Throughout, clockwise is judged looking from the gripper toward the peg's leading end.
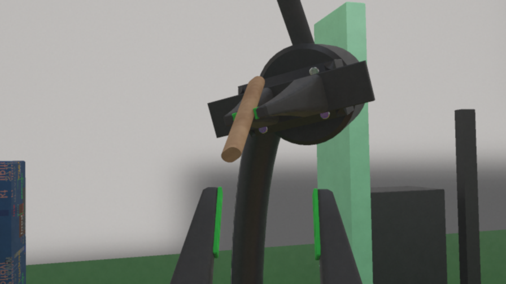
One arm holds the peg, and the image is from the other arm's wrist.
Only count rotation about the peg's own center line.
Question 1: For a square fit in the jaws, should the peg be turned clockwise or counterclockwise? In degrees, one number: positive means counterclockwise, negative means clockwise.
+23
